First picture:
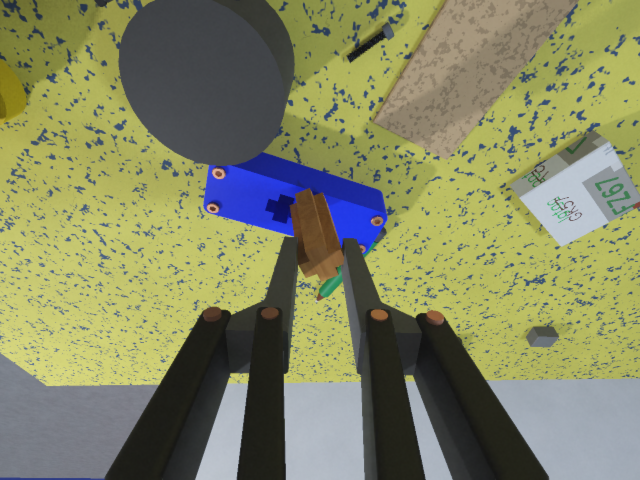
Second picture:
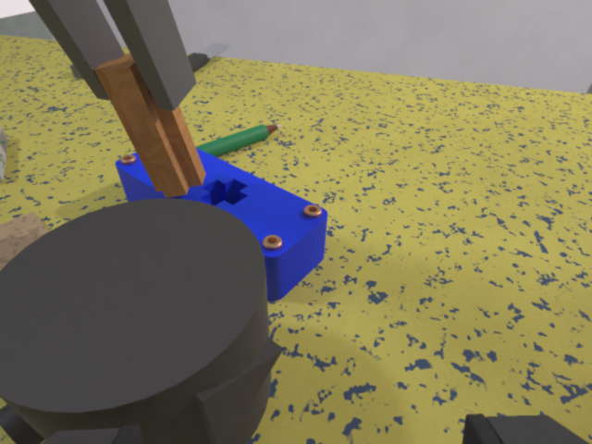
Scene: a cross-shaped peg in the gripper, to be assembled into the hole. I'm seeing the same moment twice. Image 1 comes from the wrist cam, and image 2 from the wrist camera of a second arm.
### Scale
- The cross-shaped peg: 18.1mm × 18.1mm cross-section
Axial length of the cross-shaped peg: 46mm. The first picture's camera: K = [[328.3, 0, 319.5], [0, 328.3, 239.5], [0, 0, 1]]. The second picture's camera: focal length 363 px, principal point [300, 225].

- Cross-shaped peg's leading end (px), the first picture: [308, 204]
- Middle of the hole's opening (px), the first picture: [283, 209]
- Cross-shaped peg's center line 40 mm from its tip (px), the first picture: [320, 254]
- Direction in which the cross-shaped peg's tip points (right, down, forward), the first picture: [-0.15, -0.61, 0.78]
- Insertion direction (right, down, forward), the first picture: [0.02, -0.67, 0.74]
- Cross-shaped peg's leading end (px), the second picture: [181, 182]
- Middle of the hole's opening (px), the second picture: [224, 191]
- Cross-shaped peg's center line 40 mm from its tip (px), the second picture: [135, 79]
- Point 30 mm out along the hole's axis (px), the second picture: [215, 121]
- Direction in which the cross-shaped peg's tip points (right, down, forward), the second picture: [0.16, 0.75, 0.64]
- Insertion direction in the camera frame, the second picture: [-0.02, 0.77, 0.64]
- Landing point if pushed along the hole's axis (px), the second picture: [184, 194]
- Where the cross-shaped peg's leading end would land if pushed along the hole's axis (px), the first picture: [309, 198]
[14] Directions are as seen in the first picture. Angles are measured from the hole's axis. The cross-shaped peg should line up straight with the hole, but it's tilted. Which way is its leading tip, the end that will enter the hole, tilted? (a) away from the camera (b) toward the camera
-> a
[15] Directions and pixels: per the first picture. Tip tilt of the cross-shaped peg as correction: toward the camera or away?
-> As correction, the tip should be tilted 5.5° toward the camera.
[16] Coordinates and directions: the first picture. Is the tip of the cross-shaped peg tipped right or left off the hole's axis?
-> Left
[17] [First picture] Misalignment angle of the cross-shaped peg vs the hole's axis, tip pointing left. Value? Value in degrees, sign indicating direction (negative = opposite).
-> 9.1
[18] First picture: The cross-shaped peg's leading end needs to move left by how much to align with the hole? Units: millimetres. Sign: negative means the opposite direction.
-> 13
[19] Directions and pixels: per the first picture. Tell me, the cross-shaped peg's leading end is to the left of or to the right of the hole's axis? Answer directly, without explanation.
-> Right
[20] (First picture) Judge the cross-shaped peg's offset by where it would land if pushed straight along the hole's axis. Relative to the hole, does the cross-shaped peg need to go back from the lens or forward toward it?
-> Back from the lens, 9 mm.
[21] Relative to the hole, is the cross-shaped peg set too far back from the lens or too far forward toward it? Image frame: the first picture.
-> Too far forward toward the lens, 9 mm.
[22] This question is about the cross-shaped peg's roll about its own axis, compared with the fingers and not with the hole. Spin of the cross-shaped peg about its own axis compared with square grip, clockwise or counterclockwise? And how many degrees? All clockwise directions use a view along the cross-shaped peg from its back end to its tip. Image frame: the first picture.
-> Counterclockwise, 22.3 degrees
